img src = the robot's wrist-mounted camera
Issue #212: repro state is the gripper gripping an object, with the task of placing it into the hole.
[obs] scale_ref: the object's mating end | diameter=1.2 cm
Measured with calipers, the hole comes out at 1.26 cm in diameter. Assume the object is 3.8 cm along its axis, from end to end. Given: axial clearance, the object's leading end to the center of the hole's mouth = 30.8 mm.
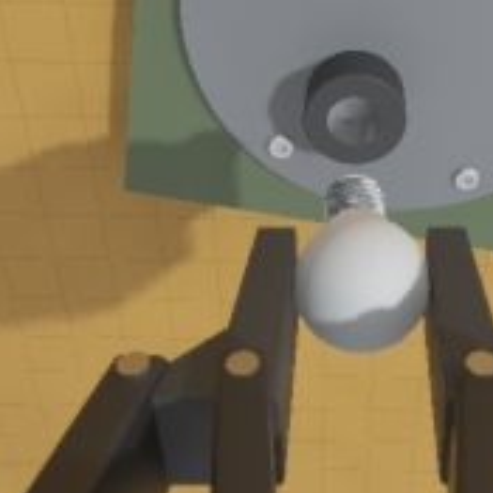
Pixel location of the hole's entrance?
(354, 121)
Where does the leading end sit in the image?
(354, 197)
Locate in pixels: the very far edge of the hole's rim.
(354, 144)
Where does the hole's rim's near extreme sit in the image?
(355, 97)
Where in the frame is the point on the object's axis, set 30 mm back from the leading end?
(362, 298)
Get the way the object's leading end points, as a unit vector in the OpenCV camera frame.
[-0.05, -0.55, 0.83]
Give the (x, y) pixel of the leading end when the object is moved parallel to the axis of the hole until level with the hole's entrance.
(354, 121)
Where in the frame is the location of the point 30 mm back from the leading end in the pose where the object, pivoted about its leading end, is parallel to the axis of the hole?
(353, 298)
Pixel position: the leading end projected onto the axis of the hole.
(354, 197)
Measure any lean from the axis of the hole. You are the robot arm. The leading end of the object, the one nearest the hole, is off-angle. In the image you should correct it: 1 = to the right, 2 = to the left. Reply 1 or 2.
1
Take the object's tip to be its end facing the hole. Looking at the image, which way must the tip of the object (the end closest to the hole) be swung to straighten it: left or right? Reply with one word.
right
